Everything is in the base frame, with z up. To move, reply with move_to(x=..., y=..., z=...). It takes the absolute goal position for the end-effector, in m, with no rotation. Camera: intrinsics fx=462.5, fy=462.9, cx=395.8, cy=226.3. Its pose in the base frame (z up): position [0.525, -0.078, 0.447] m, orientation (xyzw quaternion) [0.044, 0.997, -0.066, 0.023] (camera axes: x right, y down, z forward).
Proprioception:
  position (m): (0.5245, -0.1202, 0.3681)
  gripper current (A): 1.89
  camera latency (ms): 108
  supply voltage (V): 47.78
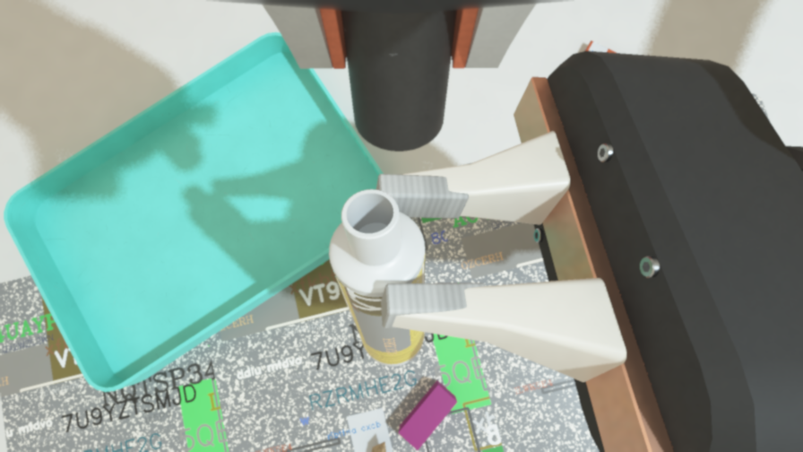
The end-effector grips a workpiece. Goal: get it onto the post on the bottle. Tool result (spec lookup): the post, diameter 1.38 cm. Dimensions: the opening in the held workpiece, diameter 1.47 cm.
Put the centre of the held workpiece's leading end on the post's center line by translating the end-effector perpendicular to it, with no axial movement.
move_to(x=0.5330, y=-0.1105, z=0.3723)
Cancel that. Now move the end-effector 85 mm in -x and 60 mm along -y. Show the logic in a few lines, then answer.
Now at (0.5245, -0.1202, 0.3681)
Move by (-0.0850, -0.0600, 0.0000)
x: 0.5245 - 0.0850 = 0.4395
y: -0.1202 - 0.0600 = -0.1802
z: 0.3681 + 0.0000 = 0.3681
So: move_to(x=0.4395, y=-0.1802, z=0.3681)
